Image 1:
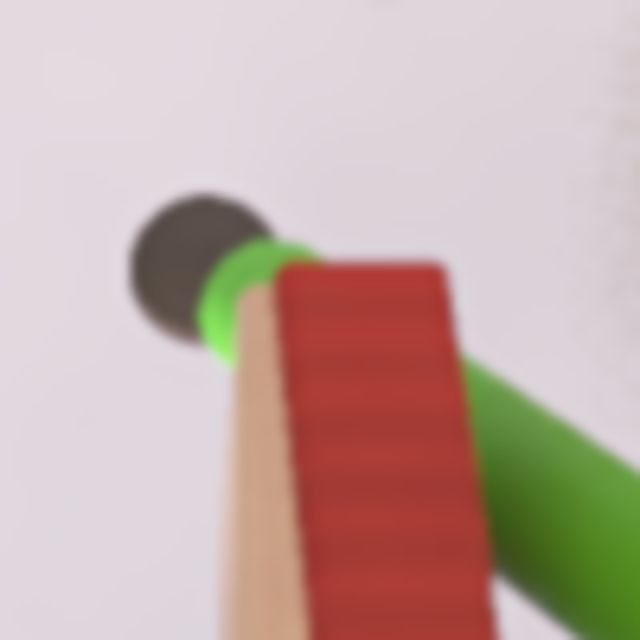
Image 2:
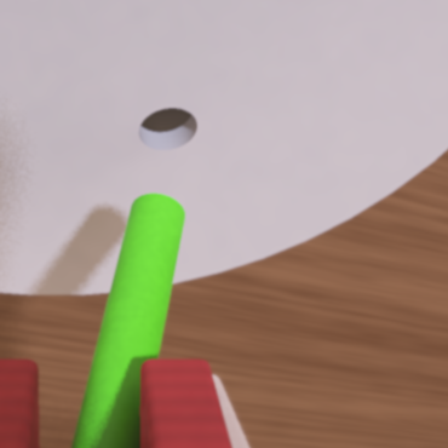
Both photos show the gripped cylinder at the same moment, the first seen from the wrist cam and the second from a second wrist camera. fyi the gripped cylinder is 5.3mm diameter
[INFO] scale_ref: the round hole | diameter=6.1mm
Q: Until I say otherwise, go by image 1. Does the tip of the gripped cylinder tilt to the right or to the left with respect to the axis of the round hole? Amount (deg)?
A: 17° left
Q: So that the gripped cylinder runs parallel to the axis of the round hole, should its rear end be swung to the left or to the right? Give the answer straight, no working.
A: Left
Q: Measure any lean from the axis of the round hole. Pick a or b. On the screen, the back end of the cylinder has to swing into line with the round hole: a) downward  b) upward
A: b
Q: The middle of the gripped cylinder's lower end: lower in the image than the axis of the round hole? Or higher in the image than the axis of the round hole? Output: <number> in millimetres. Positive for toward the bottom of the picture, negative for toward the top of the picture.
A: -0.6
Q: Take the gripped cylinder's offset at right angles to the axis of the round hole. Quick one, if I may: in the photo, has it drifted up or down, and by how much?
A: Up, 0.6 mm
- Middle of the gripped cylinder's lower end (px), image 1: [273, 310]
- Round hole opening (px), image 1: [206, 270]
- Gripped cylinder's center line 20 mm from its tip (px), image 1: [457, 444]
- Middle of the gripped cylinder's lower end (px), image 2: [157, 212]
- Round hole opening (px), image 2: [168, 129]
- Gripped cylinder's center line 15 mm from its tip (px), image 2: [130, 338]
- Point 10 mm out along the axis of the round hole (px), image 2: [183, 201]
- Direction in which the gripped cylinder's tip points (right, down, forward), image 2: [0.21, -0.72, 0.67]
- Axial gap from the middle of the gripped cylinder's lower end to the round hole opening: 10.6 mm
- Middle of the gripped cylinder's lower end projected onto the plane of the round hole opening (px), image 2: [143, 135]
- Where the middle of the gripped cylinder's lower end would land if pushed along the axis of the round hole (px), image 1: [272, 256]
